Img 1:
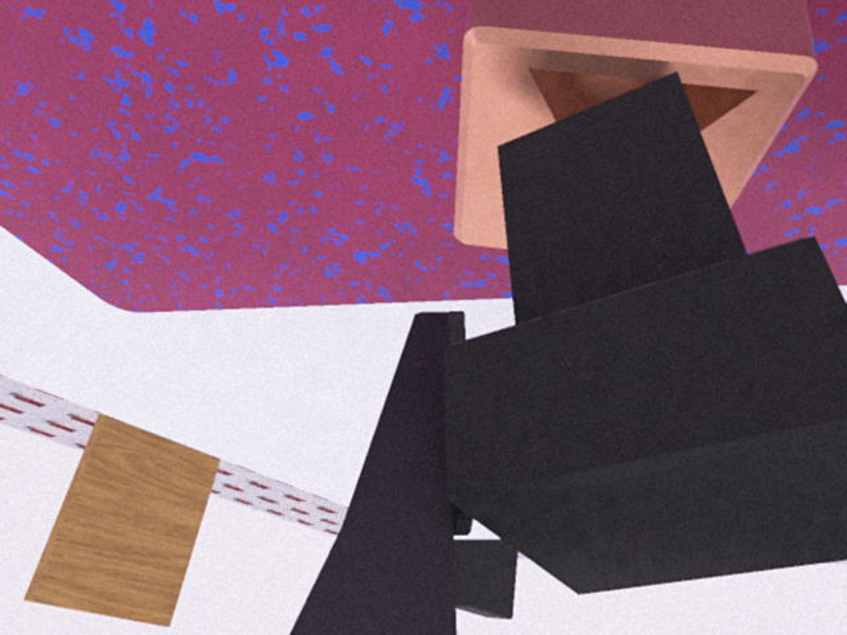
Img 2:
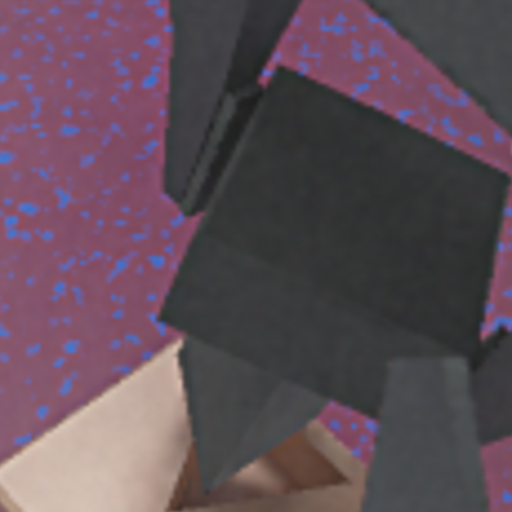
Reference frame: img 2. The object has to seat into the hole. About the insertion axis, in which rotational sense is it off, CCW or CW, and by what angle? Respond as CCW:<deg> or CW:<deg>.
CCW:28.7
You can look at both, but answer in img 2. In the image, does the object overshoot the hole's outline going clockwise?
No.
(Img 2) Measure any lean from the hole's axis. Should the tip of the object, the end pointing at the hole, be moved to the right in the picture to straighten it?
Yes
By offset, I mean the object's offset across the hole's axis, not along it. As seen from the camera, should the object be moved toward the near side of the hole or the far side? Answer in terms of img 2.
near
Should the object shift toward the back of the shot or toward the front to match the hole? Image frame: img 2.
Toward the front
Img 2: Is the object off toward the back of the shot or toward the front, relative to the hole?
Toward the back
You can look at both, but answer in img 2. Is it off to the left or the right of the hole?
left
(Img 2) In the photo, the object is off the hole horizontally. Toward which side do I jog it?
The right side
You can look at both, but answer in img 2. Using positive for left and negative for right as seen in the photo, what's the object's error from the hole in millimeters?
+3.8 mm
